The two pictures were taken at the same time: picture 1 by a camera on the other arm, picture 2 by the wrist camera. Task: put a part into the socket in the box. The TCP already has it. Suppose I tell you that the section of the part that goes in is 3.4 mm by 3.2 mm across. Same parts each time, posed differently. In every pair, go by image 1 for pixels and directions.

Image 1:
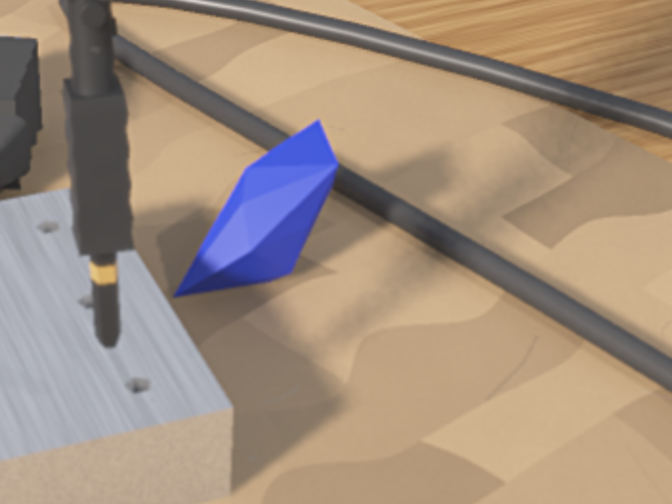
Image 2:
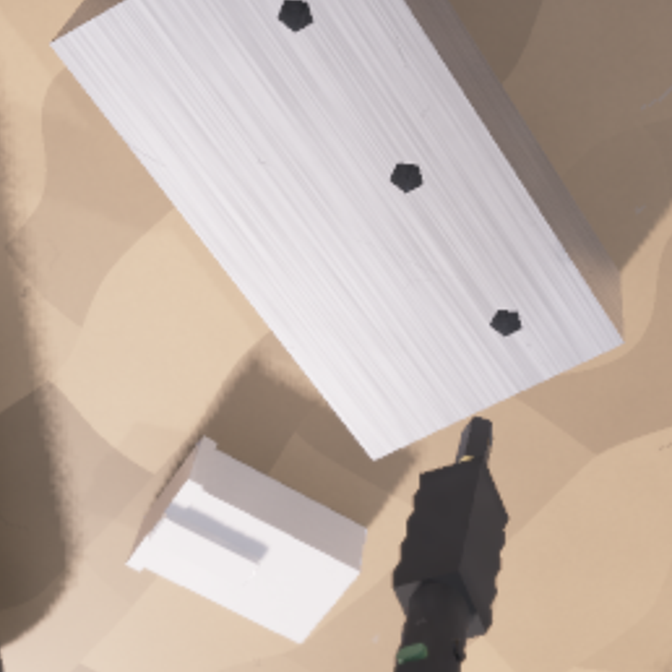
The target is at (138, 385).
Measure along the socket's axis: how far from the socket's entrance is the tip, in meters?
0.0107 m

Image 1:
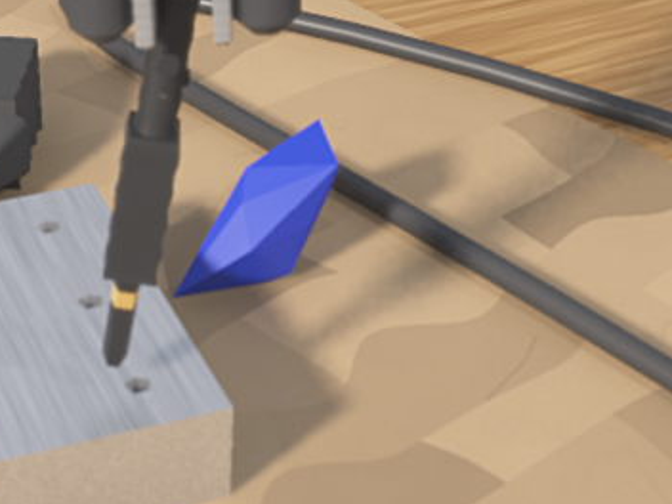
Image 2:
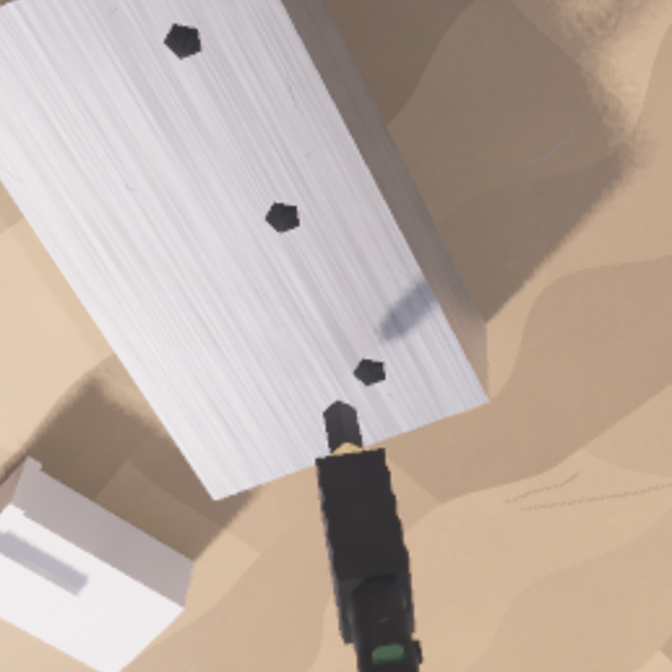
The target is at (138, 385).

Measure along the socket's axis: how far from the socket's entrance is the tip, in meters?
0.0046 m

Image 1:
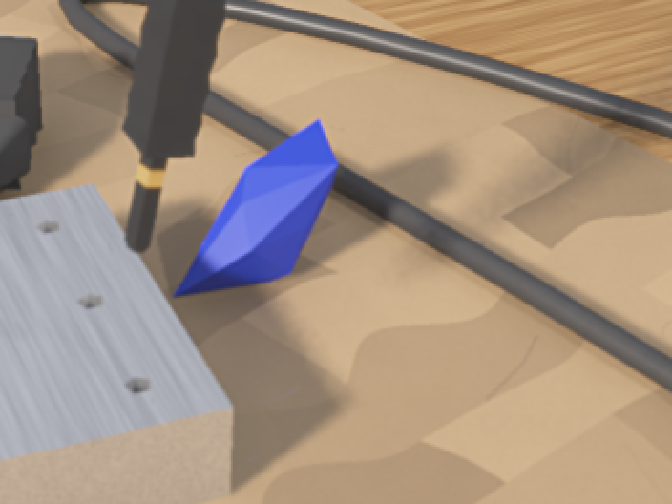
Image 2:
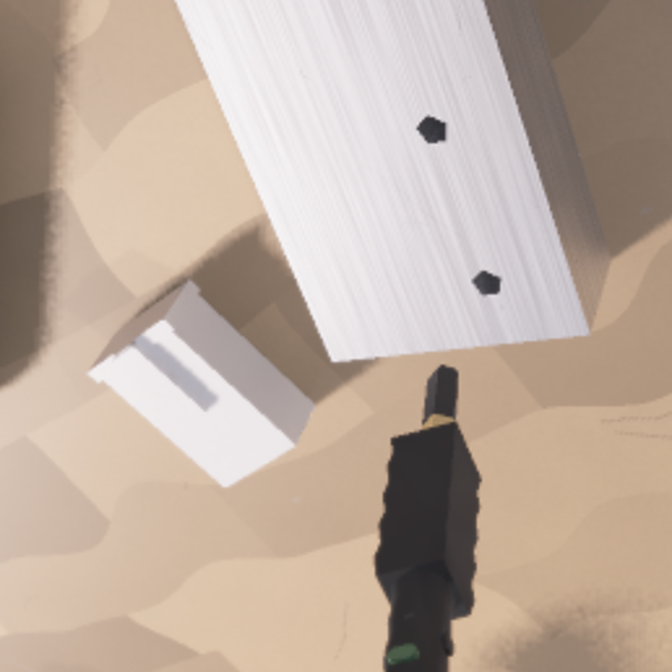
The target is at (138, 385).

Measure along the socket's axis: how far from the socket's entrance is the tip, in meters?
0.0195 m

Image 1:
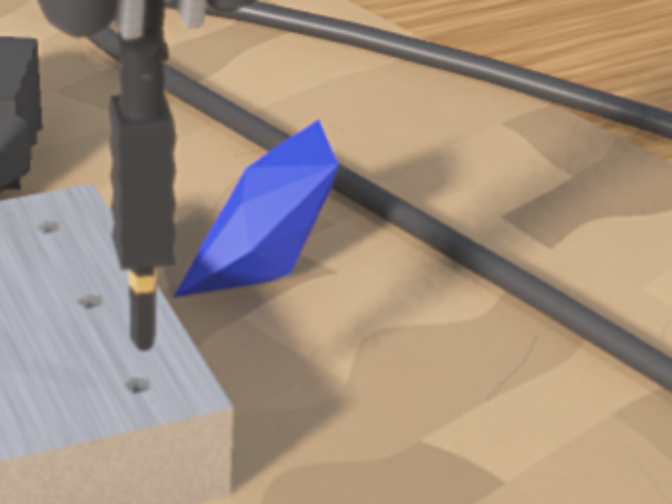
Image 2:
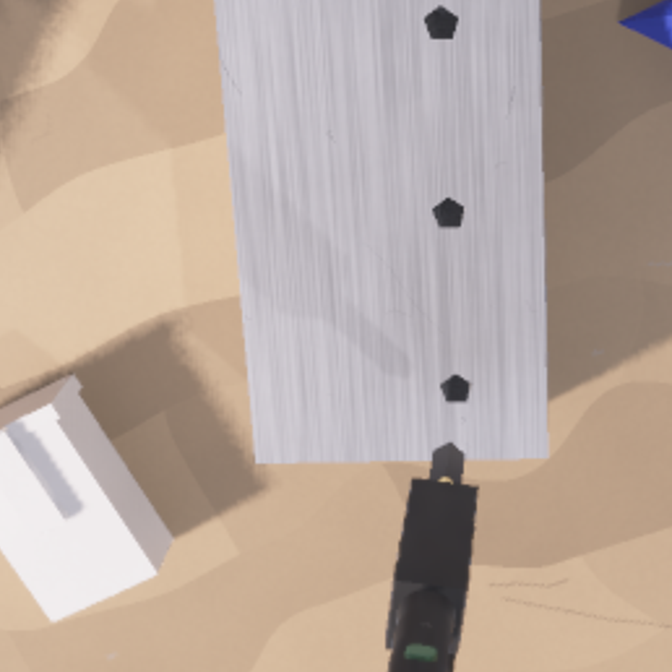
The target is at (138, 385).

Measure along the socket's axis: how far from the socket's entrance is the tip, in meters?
0.0087 m

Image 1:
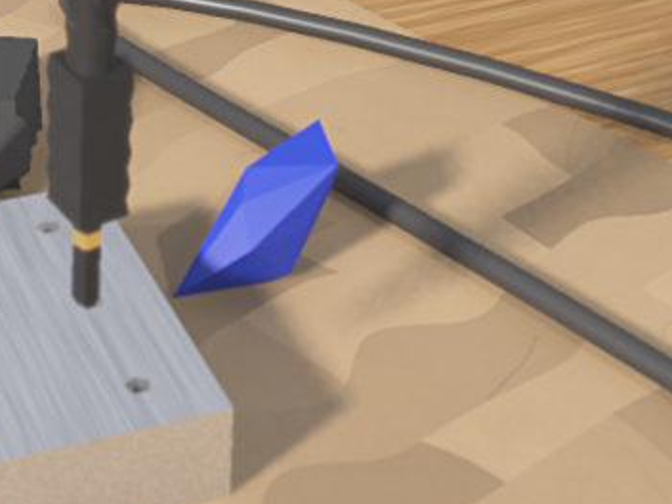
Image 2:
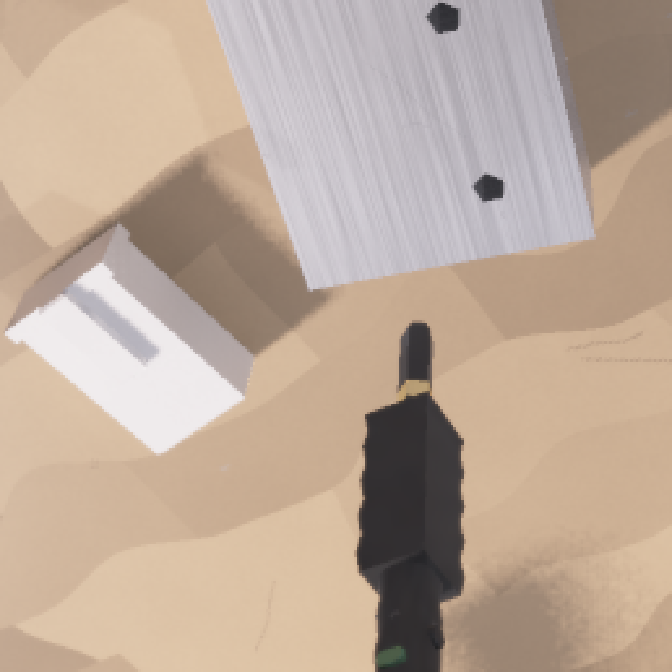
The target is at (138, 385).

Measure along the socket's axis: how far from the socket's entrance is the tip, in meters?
0.0180 m
